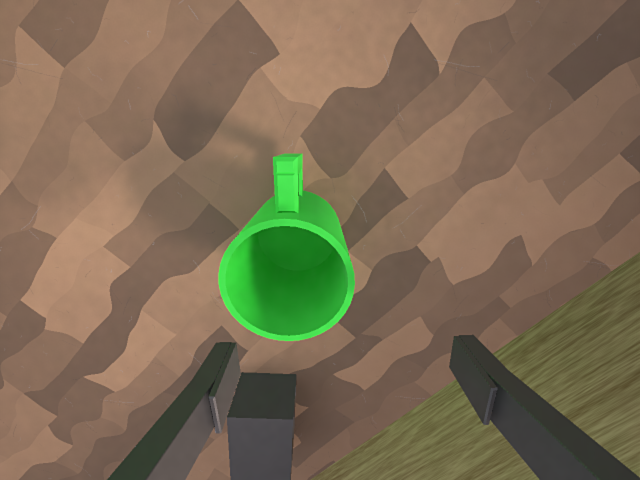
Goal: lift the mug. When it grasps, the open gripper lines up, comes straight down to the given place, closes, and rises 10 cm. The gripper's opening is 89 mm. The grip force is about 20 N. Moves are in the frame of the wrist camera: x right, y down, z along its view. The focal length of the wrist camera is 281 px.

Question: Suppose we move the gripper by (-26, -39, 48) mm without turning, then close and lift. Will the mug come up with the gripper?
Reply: Yes.

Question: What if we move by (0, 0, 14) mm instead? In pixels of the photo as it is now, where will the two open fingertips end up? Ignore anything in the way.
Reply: (247, 345) and (437, 339)

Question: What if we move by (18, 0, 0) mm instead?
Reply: (282, 357) and (493, 351)

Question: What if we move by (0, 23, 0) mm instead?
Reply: (238, 413) and (450, 406)

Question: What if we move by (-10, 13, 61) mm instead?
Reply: (250, 337) and (390, 333)
